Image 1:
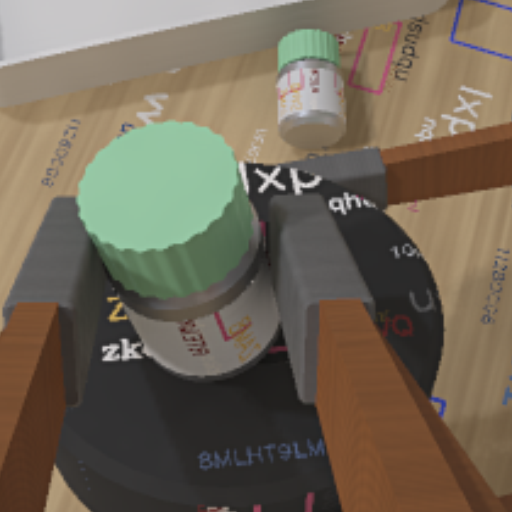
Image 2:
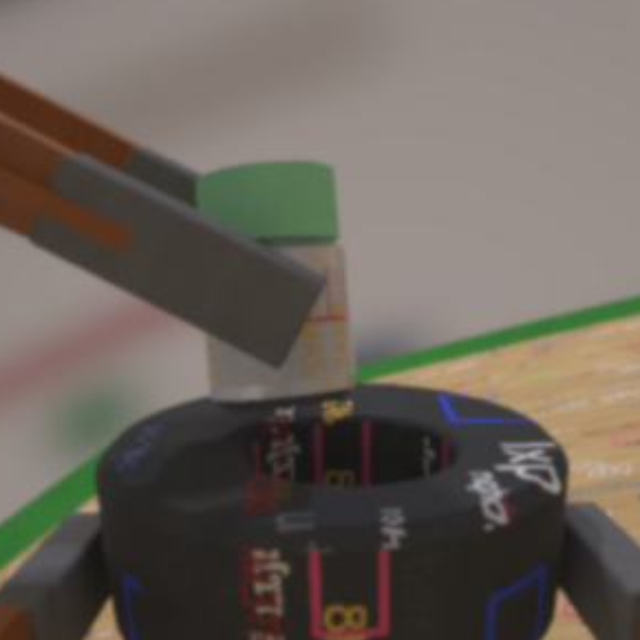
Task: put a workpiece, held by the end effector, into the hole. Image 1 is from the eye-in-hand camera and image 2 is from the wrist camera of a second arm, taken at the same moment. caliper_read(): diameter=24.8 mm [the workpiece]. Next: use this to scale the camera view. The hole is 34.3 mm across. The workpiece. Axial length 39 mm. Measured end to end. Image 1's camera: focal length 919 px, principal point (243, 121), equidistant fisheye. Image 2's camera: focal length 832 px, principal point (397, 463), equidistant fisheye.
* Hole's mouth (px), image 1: (257, 285)
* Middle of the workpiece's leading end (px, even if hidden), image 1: (214, 323)
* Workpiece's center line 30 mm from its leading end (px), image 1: (171, 221)
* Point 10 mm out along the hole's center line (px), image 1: (257, 250)
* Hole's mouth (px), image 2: (352, 446)
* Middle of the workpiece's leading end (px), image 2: (284, 402)
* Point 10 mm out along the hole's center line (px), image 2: (351, 386)
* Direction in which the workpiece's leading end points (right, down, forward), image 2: [0.08, 0.98, 0.17]
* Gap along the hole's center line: 5 mm
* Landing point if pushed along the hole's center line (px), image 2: (285, 431)
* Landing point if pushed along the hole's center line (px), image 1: (215, 339)
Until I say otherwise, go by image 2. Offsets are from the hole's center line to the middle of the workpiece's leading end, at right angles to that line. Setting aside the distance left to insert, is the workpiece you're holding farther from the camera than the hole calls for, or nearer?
Farther
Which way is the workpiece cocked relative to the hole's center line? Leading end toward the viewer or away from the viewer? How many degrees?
Toward, 10°
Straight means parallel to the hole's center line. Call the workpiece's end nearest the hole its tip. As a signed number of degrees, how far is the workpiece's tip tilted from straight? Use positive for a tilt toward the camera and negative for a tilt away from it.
+10°
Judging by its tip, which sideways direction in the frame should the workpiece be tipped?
Left
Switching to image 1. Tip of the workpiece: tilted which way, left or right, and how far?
10° to the right
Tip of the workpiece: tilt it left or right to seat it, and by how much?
Left by 10°
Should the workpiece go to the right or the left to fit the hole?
It should go to the right.
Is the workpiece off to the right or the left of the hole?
It's off to the left.
